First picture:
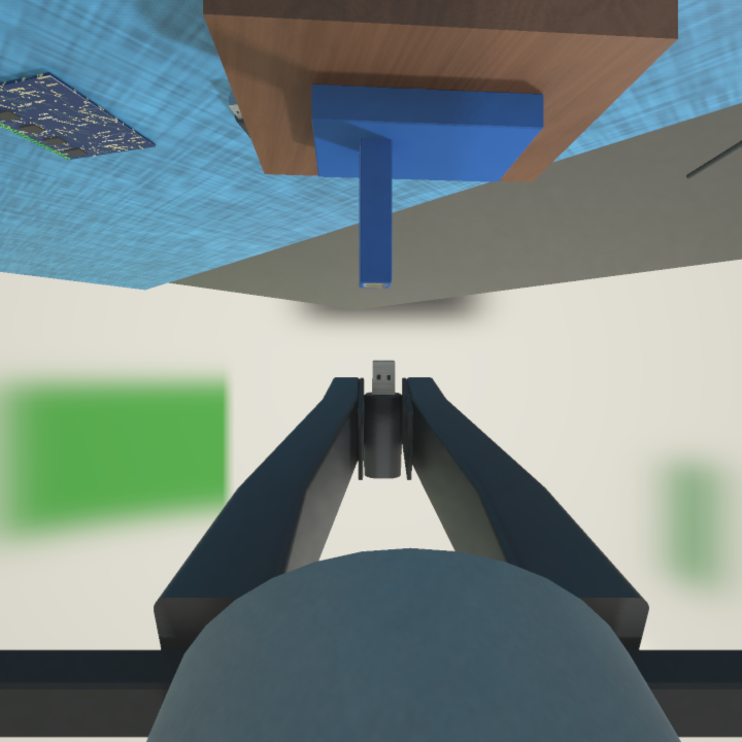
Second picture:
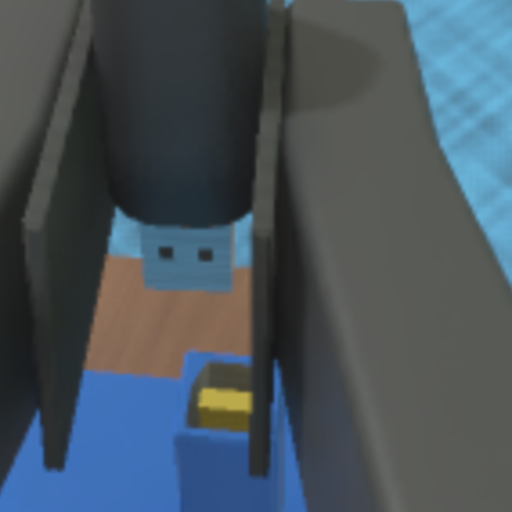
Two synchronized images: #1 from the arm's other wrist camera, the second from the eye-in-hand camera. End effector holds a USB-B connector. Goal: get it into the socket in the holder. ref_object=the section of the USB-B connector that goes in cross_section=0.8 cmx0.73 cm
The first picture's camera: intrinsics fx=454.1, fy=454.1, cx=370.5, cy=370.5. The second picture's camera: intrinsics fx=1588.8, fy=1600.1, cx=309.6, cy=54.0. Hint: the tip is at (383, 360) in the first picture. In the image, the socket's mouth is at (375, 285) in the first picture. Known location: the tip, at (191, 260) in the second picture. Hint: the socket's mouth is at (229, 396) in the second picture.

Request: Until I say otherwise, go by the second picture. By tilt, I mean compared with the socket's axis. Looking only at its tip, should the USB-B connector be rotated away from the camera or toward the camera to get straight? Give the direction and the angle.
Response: Away from the camera, 5°
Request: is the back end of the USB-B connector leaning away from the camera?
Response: yes
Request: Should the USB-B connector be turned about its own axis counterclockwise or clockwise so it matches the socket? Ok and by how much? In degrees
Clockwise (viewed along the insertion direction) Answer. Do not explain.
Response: Clockwise, 4°
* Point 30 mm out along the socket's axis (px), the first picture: (375, 369)
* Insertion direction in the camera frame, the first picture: [0.00, -1.00, 0.00]
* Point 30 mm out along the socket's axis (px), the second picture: (223, 240)
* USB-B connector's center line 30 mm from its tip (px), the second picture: (181, 29)
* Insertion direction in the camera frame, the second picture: [-0.02, 0.64, 0.77]
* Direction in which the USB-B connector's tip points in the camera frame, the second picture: [-0.03, 0.70, 0.72]
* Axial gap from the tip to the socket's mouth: 26.7 mm
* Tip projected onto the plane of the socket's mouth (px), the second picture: (201, 396)
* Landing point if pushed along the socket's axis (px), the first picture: (383, 285)
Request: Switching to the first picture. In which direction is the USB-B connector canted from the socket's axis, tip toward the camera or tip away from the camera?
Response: Toward
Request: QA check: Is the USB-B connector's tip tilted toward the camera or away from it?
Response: The tip is tilted 5° toward the camera.
